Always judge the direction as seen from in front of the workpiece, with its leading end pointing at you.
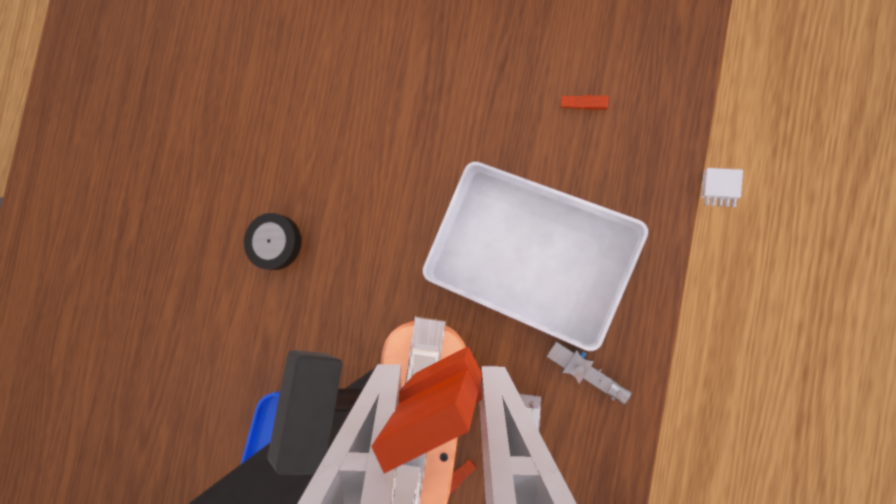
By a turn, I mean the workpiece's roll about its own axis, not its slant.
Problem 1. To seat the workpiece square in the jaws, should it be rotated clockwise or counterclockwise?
counterclockwise

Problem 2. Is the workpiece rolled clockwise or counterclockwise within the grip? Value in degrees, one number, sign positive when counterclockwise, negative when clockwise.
-28
